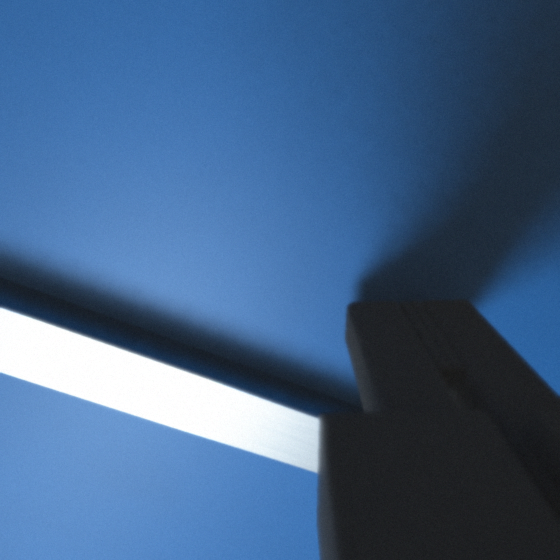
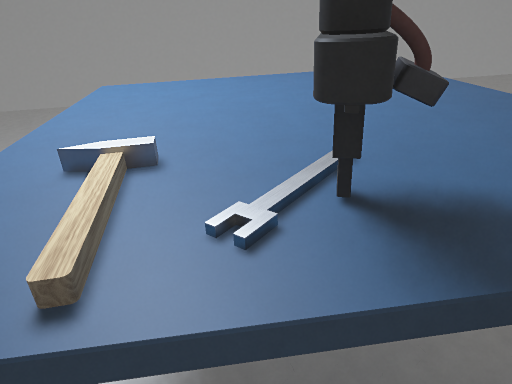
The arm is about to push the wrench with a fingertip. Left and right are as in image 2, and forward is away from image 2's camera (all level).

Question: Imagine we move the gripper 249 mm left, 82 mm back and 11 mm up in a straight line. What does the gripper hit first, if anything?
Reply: The wrench
